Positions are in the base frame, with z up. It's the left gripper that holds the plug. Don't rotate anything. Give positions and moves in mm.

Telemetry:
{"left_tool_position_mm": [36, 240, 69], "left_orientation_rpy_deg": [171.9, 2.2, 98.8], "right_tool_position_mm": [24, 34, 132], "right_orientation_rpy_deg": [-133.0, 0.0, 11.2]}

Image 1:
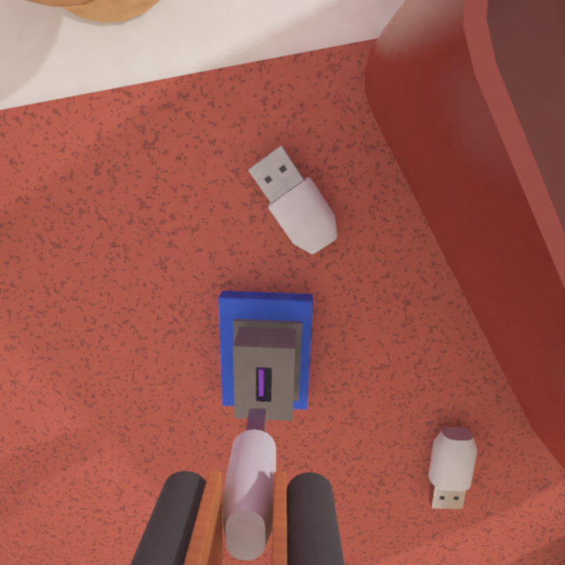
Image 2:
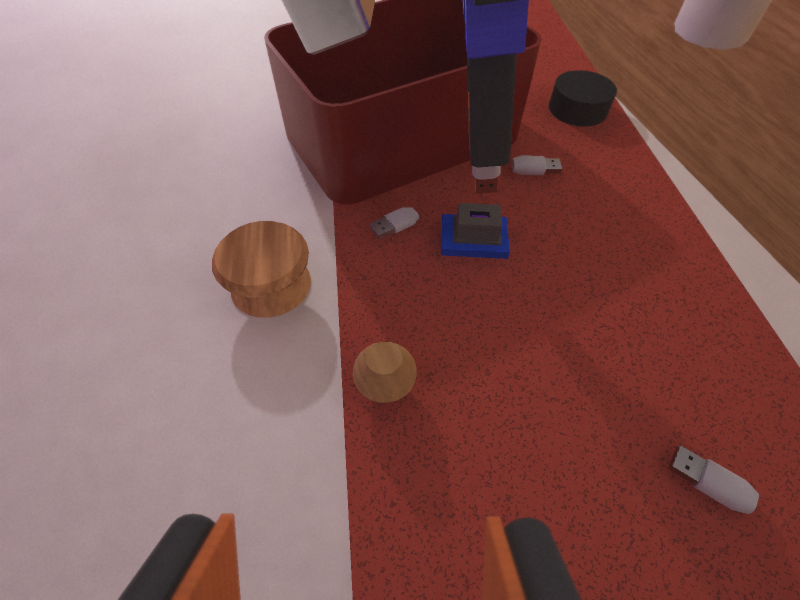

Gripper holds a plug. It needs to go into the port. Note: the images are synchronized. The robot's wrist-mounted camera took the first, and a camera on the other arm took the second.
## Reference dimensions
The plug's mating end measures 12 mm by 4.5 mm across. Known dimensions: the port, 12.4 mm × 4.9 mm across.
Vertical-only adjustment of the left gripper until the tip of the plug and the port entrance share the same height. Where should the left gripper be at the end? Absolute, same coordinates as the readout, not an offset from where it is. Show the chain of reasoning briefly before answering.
Now at [36, 240, 69]
Move by [0, 0, -19]
x: 36 + 0 = 36
y: 240 + 0 = 240
z: 69 - 19 = 50
=> [36, 240, 50]

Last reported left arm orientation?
[171.9, 2.2, 98.8]
